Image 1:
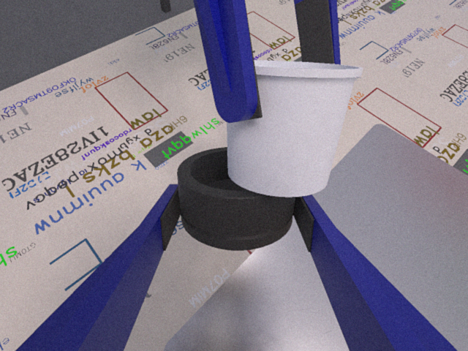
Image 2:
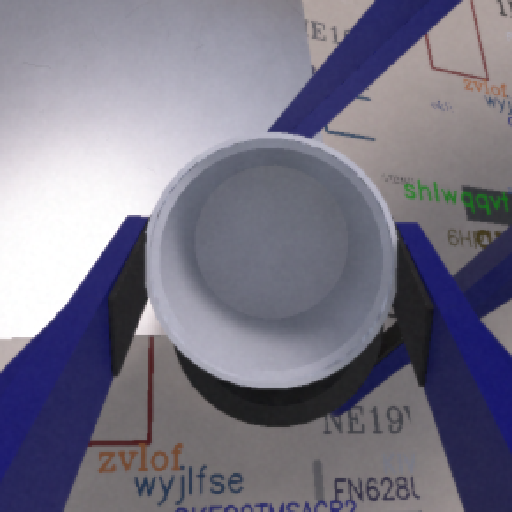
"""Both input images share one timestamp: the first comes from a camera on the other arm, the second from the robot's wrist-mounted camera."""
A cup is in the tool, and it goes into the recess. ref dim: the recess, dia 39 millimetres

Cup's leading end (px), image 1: [276, 173]
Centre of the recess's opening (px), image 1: [237, 167]
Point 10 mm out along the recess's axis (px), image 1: [237, 144]
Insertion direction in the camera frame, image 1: [0.00, 0.90, 0.44]
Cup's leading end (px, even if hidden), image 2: [271, 241]
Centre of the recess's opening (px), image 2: [278, 321]
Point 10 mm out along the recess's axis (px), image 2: [280, 330]
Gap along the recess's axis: 2.9 mm
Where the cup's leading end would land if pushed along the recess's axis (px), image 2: [270, 240]
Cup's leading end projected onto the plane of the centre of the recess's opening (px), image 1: [276, 180]

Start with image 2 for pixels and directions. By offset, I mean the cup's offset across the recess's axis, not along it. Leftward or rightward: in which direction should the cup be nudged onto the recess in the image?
Rightward

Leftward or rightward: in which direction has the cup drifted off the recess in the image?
Leftward

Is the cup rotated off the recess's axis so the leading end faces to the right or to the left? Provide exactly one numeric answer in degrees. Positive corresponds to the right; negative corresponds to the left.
3

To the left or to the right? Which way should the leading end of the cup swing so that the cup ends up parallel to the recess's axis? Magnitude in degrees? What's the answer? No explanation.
Left, 3°

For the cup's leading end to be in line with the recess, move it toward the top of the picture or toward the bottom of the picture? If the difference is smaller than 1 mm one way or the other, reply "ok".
Down

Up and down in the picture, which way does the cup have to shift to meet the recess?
Down
